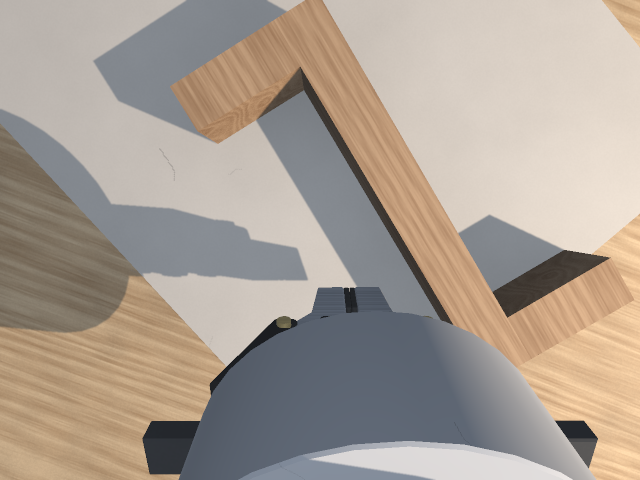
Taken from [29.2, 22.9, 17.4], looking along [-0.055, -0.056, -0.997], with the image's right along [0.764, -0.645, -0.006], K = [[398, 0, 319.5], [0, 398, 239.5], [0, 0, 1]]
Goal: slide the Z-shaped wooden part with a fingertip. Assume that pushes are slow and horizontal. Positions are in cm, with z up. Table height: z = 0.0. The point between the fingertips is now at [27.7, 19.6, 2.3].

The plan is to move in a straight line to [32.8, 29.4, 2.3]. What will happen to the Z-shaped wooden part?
It slides, and turns clockwise by about 15° (seen from above).

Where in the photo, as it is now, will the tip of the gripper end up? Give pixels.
[285, 8]

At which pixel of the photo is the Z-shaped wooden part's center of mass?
[398, 196]
